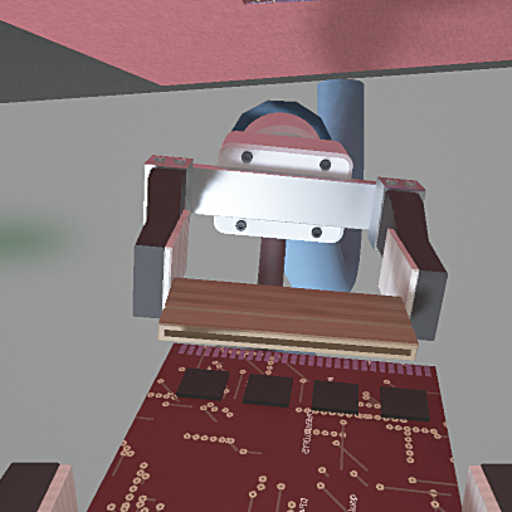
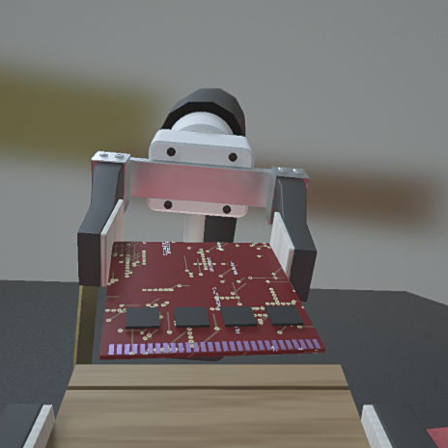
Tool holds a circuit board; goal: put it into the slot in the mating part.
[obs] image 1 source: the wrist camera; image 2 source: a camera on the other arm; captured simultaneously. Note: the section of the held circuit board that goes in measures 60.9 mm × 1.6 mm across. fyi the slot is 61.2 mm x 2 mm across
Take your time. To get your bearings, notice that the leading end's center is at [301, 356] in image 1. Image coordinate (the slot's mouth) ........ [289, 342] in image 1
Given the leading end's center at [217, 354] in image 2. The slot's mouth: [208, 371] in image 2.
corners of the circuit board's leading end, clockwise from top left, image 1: [178, 342], [431, 365], [430, 371], [178, 348]
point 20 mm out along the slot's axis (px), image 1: [291, 399]
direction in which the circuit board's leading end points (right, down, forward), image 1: [0.12, -0.38, 0.91]
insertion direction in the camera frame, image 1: [-0.01, -0.40, 0.92]
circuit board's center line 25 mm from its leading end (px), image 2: [204, 298]
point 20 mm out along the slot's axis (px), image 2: [208, 318]
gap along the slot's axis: 8.0 mm
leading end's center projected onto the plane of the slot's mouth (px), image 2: [217, 377]
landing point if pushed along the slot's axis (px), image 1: [300, 336]
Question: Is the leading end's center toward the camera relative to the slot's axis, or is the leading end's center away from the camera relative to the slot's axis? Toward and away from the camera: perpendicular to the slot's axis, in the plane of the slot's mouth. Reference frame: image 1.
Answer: toward
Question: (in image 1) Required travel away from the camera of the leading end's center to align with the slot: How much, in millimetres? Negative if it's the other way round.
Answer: 1.8
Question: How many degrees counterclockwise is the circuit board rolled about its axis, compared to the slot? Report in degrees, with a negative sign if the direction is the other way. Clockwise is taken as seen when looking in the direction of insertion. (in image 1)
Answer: 5
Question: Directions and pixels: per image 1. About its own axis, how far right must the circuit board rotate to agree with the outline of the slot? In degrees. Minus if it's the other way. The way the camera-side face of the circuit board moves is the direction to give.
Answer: 5
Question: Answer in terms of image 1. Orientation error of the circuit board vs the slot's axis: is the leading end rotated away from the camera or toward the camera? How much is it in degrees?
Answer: 1° away
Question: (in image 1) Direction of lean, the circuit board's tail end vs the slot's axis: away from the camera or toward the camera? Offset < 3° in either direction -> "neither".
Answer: neither
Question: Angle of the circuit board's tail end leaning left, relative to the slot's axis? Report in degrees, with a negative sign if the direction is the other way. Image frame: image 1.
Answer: 8
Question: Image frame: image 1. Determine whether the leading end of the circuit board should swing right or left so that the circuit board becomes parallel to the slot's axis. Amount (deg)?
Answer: 8° left
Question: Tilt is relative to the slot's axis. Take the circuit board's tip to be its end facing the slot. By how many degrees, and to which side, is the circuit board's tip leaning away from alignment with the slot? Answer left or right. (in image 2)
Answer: 8 degrees, right
